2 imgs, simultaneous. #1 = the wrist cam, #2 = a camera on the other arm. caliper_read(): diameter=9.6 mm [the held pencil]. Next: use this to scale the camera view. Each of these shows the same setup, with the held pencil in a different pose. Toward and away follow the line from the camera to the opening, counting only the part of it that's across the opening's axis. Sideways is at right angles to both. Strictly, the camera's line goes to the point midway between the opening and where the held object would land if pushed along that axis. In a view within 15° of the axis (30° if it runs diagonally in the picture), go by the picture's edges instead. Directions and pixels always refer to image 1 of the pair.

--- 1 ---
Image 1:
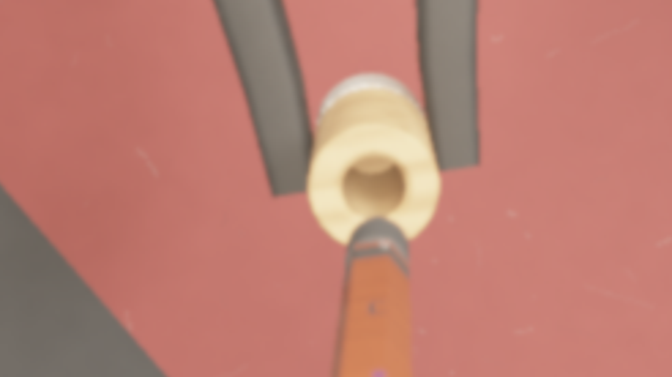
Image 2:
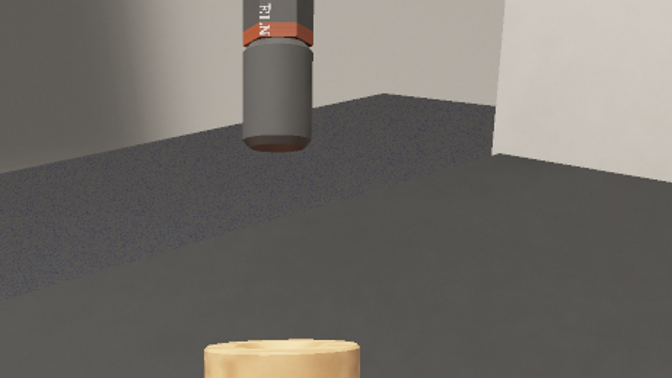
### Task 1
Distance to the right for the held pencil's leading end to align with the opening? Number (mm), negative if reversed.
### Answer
-0.3
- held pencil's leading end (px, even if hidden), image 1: (378, 244)
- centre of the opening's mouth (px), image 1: (373, 189)

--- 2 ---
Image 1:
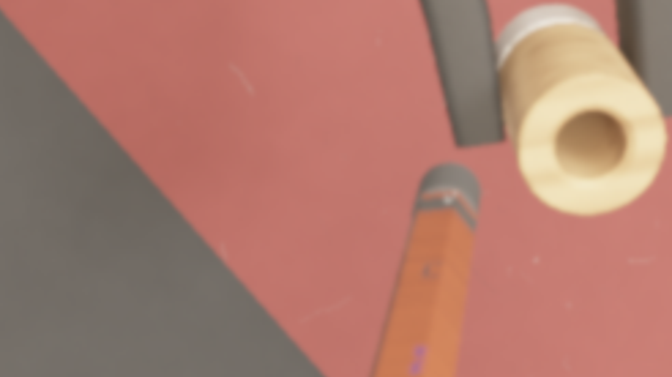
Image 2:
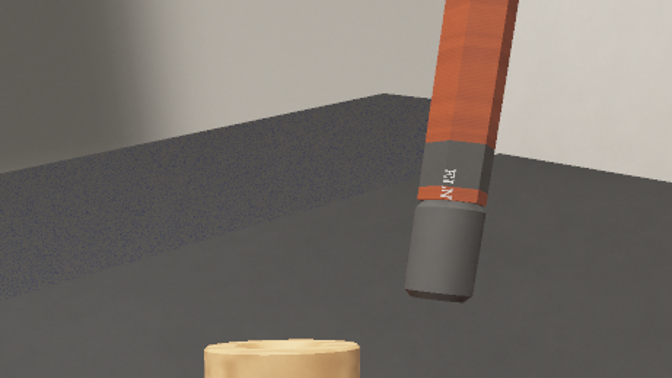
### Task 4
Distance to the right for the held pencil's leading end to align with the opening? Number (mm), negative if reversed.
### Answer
+22.0
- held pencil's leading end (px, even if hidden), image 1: (450, 190)
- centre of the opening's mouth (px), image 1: (591, 147)

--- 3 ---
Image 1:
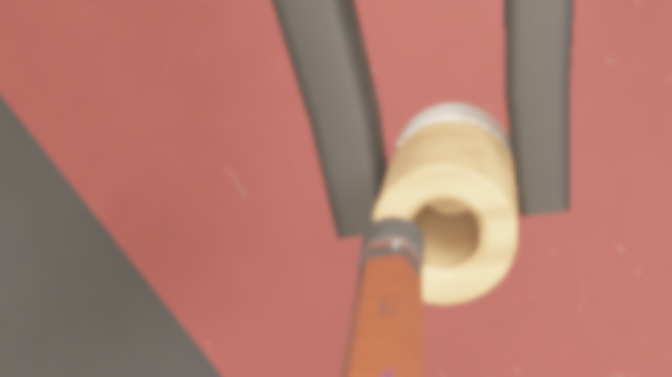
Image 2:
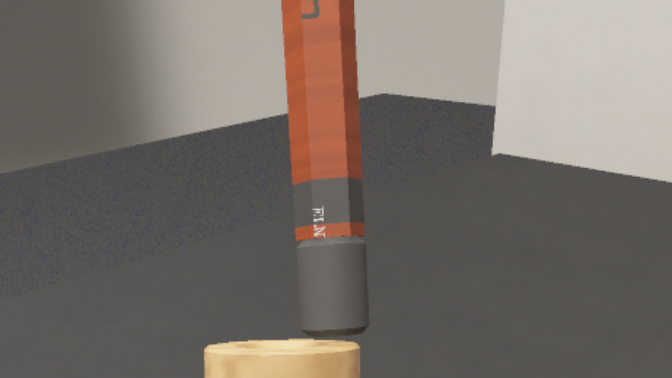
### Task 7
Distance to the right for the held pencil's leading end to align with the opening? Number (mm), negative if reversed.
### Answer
+7.4
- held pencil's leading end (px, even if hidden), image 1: (393, 243)
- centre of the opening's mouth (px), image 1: (443, 236)

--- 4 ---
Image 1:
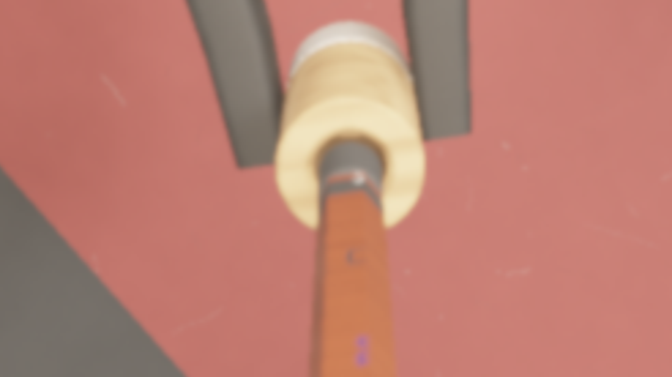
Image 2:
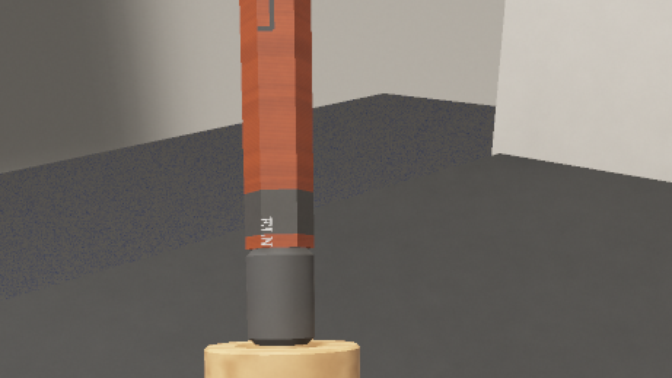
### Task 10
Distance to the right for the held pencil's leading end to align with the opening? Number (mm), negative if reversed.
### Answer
0.0
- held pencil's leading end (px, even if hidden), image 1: (350, 170)
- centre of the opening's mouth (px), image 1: (350, 170)
